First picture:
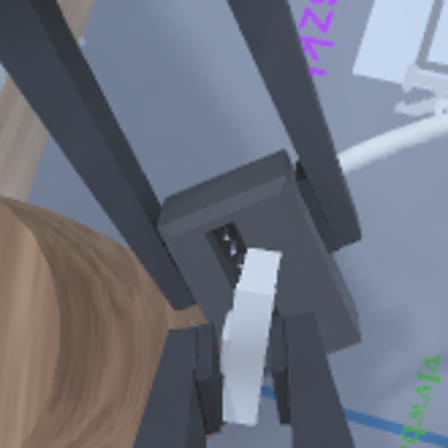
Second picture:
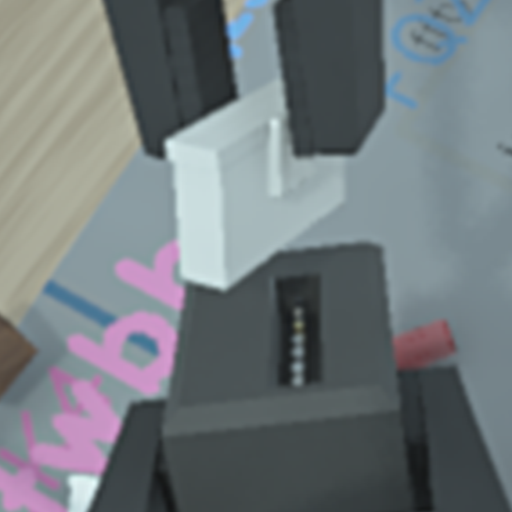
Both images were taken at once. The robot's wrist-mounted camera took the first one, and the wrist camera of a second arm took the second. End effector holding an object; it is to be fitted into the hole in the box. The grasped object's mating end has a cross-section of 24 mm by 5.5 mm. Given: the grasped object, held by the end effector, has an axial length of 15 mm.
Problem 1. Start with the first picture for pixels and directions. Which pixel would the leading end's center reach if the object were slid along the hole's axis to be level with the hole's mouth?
[256, 281]
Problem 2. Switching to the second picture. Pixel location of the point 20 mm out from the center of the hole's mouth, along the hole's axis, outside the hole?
[273, 161]
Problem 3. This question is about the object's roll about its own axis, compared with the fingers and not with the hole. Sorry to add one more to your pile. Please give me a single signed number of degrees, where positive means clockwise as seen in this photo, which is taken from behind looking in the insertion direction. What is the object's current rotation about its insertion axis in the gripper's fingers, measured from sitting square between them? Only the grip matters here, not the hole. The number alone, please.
14.6
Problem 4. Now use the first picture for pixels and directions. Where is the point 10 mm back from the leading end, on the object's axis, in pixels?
[249, 342]
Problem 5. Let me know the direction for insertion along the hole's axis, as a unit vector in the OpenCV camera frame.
[-0.13, -0.53, 0.84]
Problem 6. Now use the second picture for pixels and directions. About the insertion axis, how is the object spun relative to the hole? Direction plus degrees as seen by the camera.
CW 31.1°
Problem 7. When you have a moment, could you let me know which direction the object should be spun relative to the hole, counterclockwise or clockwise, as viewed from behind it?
Counterclockwise
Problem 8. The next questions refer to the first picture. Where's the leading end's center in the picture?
[256, 310]
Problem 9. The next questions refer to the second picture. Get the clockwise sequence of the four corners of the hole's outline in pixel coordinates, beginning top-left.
[273, 278], [320, 273], [322, 382], [268, 388]
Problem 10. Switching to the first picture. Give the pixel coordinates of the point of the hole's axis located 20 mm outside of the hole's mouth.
[244, 339]
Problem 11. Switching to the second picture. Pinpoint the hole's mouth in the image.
[296, 326]
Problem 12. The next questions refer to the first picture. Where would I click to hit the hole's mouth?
[246, 283]
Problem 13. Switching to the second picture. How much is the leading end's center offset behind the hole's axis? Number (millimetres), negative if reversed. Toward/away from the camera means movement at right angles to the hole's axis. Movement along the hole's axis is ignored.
0.5
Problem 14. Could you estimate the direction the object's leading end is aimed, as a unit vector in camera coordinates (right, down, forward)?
[-0.07, 0.83, 0.55]
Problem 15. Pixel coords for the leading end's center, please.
[266, 239]
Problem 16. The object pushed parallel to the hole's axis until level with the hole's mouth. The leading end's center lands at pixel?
[279, 326]
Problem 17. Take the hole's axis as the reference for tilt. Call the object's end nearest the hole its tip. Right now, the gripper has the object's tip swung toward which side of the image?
Left
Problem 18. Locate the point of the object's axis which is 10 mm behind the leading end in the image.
[264, 152]
